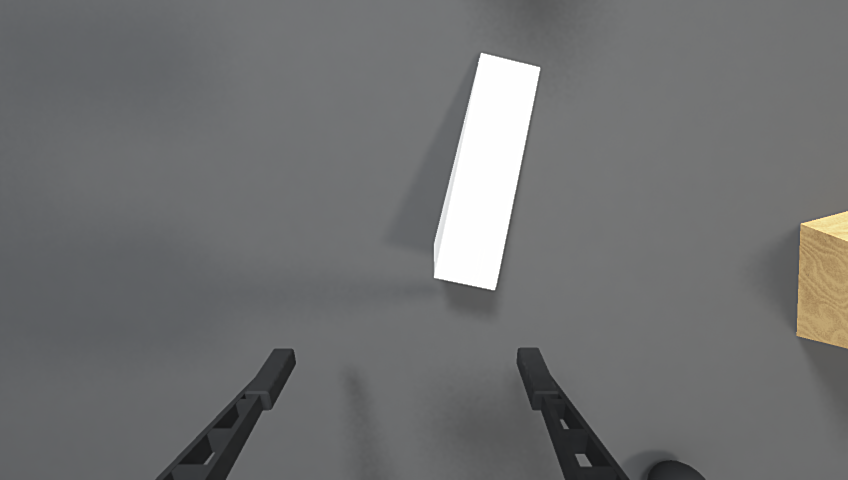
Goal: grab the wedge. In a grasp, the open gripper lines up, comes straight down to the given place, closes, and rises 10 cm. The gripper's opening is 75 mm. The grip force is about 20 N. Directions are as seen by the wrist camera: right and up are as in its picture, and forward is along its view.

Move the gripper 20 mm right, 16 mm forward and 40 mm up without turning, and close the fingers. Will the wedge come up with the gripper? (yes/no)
yes

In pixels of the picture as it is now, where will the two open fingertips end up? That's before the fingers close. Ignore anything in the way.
[362, 239] and [559, 237]

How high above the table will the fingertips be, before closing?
20 mm

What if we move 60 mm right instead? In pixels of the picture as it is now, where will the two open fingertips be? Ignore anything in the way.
[470, 356] and [694, 355]

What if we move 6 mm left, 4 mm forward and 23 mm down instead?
[281, 417] and [495, 418]
